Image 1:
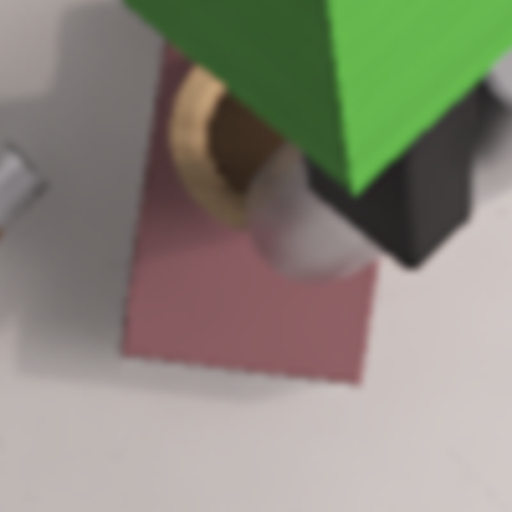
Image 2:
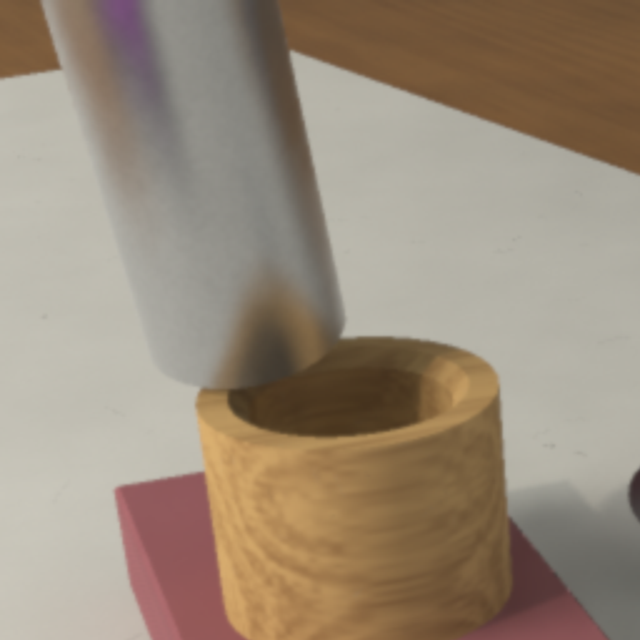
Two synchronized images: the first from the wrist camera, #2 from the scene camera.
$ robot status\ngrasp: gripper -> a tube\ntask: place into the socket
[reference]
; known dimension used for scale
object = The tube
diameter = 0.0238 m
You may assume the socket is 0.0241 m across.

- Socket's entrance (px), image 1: (273, 132)
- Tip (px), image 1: (313, 214)
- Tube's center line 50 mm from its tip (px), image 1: (390, 157)
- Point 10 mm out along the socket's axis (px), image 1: (274, 131)
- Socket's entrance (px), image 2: (349, 389)
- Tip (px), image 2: (247, 329)
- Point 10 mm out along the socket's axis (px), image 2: (340, 308)
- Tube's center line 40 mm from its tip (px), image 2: (166, 16)
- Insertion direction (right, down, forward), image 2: [0.00, 0.88, 0.48]
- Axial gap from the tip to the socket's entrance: 4.5 mm
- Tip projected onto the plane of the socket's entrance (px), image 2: (251, 364)
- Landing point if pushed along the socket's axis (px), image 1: (312, 213)
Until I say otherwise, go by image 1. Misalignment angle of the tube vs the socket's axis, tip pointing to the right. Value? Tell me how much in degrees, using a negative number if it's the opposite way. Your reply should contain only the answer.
-10
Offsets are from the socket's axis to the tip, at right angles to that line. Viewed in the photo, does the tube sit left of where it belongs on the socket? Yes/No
No
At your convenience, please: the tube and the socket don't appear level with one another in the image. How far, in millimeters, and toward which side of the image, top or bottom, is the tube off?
Toward the bottom, 14.1 mm
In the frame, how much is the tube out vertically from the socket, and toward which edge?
14.1 mm, toward the bottom edge
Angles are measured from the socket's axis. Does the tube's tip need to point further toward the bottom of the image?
No
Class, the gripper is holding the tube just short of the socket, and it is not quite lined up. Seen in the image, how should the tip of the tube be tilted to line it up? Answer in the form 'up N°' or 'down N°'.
up 11°
